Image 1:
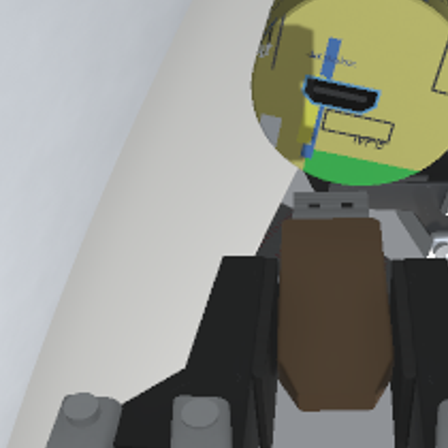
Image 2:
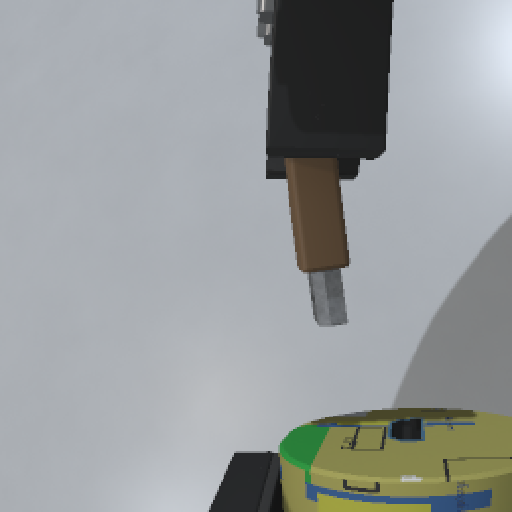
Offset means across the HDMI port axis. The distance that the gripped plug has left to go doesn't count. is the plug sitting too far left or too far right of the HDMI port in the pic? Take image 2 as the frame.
too far left
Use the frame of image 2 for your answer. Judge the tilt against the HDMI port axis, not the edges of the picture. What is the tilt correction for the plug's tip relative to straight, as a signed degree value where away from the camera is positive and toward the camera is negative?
-3°
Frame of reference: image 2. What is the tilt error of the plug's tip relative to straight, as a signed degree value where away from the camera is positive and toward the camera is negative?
+3°
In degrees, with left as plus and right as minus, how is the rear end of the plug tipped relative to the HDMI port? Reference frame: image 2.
+6°
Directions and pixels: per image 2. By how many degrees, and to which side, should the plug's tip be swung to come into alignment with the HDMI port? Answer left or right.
6 degrees, left
